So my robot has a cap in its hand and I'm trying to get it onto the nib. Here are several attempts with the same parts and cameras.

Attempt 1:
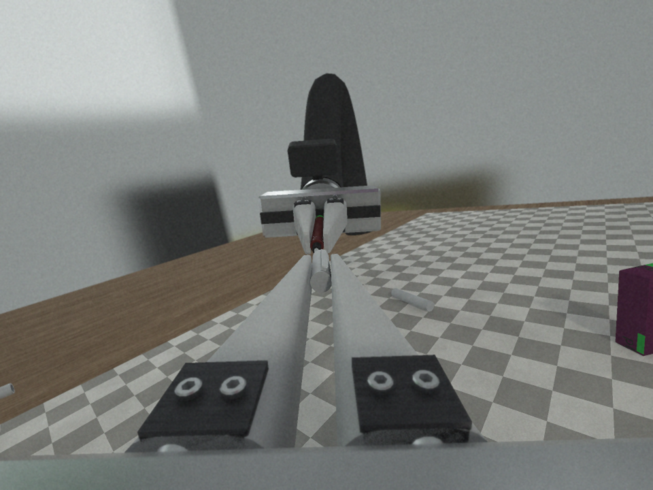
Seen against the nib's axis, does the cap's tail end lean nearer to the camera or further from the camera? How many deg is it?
6 degrees nearer
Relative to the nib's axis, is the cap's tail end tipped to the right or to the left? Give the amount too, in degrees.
1 degree right
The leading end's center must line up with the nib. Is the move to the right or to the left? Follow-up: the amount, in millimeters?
3.2 mm left
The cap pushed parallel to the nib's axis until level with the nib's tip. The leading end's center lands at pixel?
(321, 251)

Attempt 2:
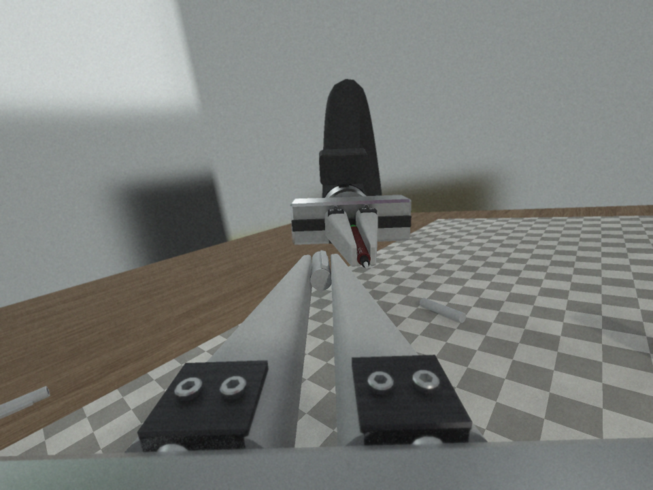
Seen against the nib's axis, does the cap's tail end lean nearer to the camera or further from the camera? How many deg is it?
8 degrees nearer
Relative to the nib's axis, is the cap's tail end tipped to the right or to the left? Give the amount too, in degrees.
3 degrees right
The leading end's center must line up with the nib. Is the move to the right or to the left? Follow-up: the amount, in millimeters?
29.1 mm right
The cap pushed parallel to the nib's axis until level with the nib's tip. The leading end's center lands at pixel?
(320, 252)
